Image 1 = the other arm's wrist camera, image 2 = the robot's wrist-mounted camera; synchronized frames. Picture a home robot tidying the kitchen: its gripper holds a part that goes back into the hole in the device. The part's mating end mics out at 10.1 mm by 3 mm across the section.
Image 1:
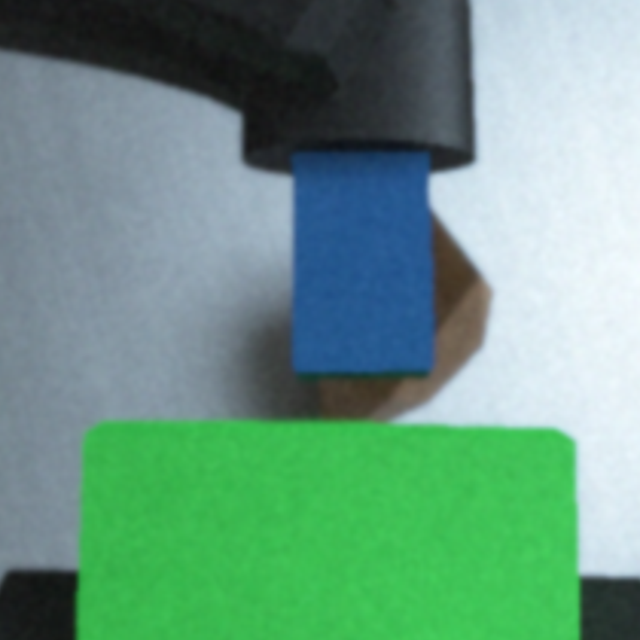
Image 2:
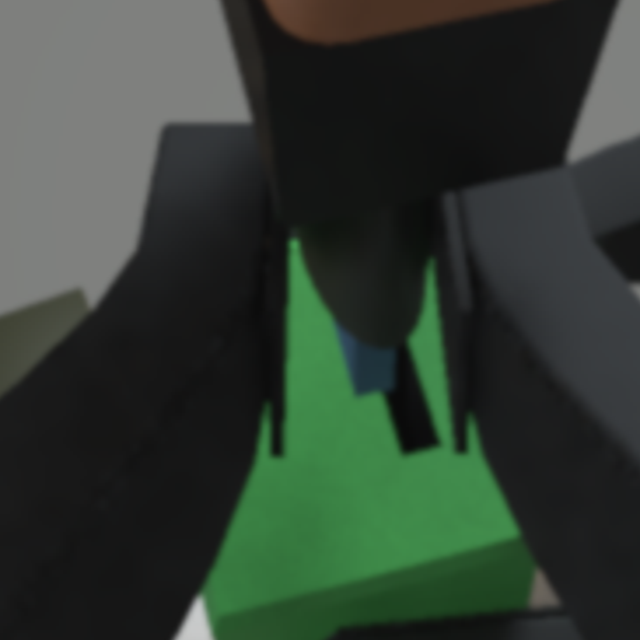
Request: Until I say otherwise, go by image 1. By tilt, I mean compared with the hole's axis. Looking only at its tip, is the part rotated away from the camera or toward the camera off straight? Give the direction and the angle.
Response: Away from the camera, 1.6°
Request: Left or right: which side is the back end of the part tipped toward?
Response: Left
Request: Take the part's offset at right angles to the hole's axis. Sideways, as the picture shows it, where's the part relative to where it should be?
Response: Too far right
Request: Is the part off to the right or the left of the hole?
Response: It's off to the right.
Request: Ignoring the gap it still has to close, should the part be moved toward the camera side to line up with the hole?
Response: Yes
